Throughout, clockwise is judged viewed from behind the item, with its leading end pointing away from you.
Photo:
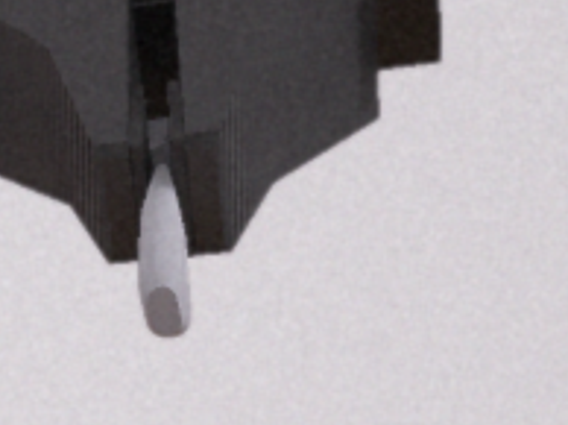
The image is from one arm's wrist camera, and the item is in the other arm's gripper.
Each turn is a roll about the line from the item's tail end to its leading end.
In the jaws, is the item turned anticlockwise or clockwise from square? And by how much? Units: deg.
6° clockwise
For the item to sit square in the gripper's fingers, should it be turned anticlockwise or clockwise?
anticlockwise
